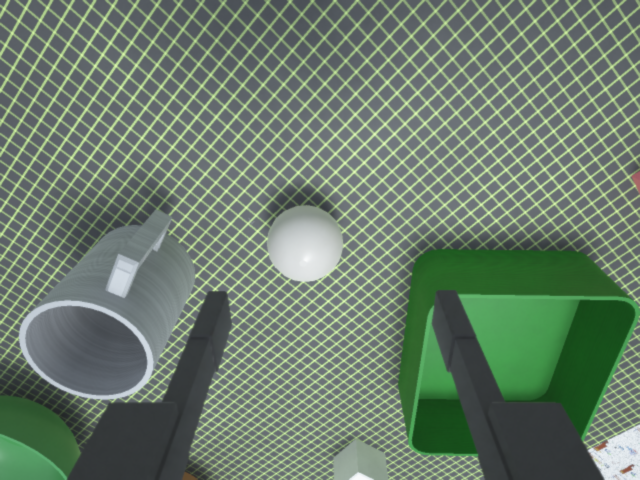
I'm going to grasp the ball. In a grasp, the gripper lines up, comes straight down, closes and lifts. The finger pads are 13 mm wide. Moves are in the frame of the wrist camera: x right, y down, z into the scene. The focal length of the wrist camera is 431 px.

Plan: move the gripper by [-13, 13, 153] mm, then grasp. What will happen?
The fingers miss it, and close on air.

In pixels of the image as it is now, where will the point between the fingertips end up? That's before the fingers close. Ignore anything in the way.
[307, 291]
